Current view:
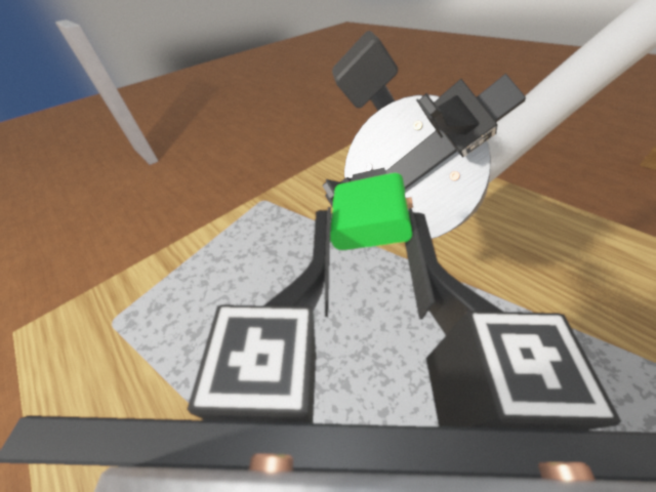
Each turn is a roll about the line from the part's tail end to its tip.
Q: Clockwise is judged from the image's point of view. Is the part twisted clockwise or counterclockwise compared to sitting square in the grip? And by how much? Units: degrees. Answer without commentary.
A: 19° counterclockwise
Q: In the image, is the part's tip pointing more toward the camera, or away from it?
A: Away
